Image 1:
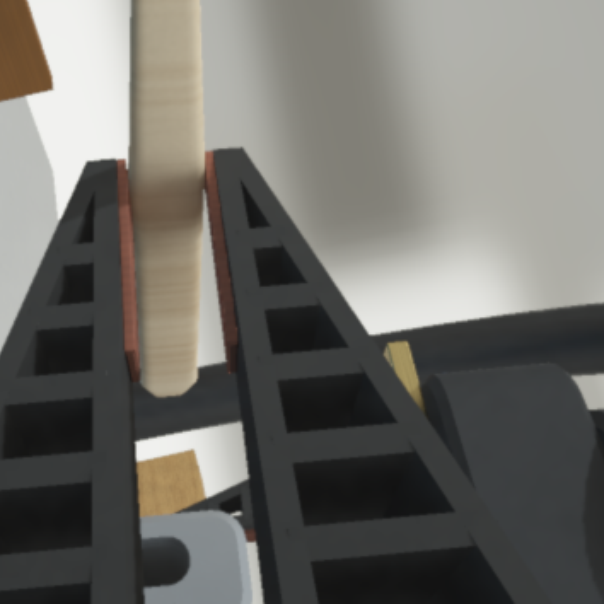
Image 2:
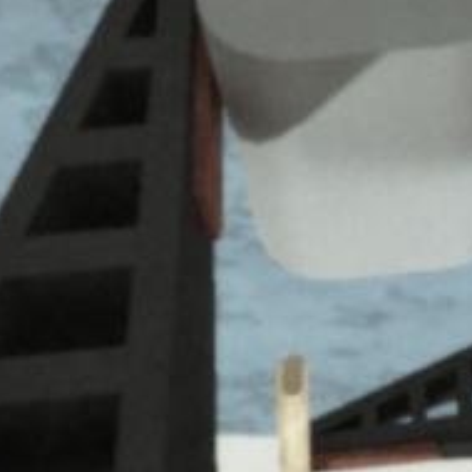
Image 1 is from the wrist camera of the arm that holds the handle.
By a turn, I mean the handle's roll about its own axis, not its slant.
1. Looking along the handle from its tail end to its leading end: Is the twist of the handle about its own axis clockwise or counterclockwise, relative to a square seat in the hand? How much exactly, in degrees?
Counterclockwise, 2 deg
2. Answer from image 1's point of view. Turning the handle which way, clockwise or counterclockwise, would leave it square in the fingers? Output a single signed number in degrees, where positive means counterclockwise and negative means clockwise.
-2
